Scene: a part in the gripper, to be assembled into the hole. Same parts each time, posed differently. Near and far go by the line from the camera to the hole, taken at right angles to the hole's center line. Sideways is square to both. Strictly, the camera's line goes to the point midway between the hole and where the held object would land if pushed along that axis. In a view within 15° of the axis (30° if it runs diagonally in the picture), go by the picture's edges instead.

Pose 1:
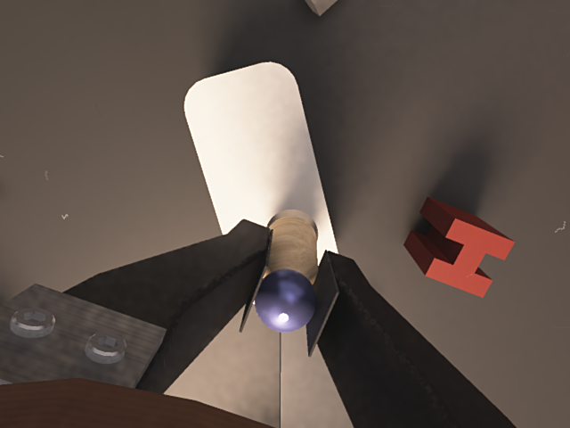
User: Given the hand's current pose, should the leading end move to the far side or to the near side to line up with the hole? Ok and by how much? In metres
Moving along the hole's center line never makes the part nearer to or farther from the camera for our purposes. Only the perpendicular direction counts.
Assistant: 0.001 m to the near side
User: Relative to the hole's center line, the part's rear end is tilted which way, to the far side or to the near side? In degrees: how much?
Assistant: 4.0 degrees to the far side
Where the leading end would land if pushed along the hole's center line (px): (291, 236)
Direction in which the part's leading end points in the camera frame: [0.05, -0.34, 0.94]

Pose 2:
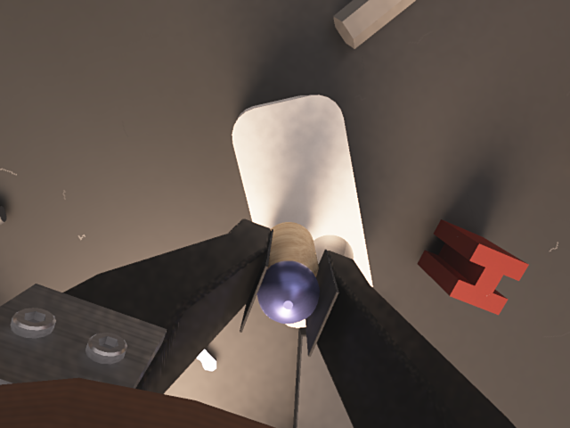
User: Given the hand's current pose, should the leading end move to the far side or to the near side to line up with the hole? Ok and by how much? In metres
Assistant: 0.013 m to the far side
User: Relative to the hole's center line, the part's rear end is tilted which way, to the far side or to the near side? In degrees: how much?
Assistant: 4.9 degrees to the near side
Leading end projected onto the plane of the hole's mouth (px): (287, 241)
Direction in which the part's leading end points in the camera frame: [0.01, -0.22, 0.98]

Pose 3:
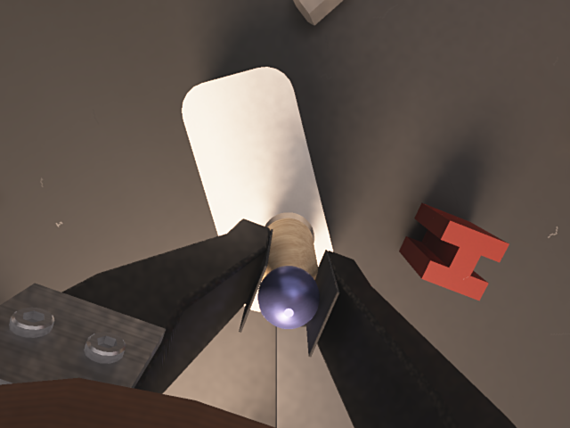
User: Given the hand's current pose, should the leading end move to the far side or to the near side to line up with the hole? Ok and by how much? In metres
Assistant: 0.000 m
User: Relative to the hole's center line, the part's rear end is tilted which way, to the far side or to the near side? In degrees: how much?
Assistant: 4.3 degrees to the far side
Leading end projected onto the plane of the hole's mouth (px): (287, 239)
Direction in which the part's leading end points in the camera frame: [0.00, -0.29, 0.96]

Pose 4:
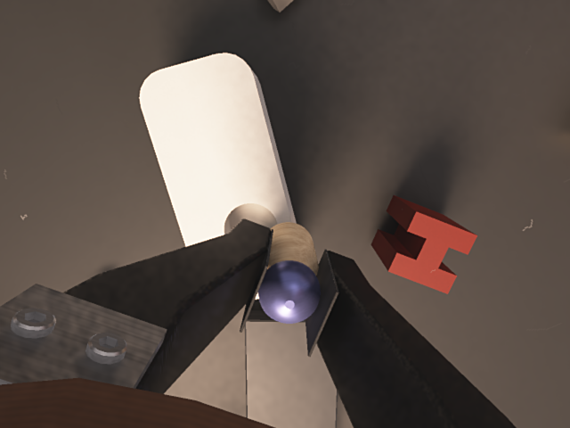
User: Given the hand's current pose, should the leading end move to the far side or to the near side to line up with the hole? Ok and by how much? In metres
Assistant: 0.004 m to the near side
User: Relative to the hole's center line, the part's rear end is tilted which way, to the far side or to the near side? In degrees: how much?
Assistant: 0.4 degrees to the near side
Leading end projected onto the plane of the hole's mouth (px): (287, 246)
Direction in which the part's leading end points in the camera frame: [0.00, -0.22, 0.98]

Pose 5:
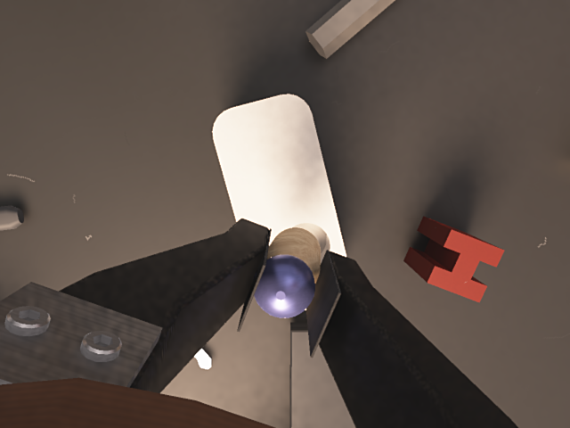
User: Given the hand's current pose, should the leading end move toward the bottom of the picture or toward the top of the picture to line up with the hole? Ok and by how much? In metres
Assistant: 0.002 m down
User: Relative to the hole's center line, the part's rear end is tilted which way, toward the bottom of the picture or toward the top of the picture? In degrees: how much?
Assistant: 1.8 degrees up
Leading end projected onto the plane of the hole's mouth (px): (293, 241)
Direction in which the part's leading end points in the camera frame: [0.10, -0.13, 0.99]

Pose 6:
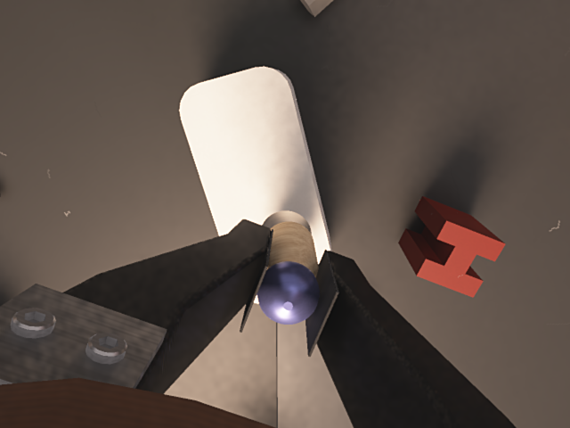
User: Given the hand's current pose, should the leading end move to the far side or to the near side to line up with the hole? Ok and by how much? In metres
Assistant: 0.001 m to the near side
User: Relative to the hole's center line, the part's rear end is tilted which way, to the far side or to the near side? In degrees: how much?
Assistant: 5.0 degrees to the near side
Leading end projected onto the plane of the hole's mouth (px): (289, 238)
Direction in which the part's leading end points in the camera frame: [0.01, -0.23, 0.97]

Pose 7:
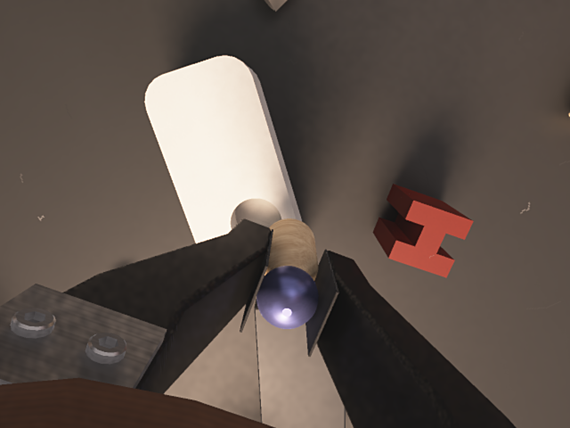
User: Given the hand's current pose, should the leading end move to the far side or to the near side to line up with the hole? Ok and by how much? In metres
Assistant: 0.002 m to the near side
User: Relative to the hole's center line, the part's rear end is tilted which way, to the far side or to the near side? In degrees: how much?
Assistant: 2.1 degrees to the far side
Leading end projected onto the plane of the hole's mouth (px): (289, 235)
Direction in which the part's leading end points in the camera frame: [0.02, -0.29, 0.96]

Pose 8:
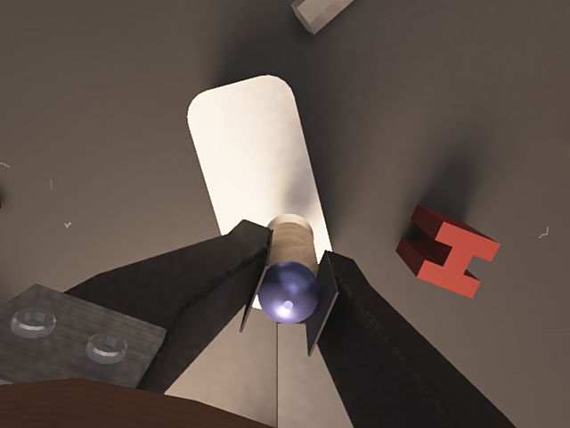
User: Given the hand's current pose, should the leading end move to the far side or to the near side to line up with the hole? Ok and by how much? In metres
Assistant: 0.000 m
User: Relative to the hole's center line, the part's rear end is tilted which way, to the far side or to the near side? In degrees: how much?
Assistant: 0.0 degrees
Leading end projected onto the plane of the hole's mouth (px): (288, 238)
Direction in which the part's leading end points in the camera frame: [0.01, -0.22, 0.98]
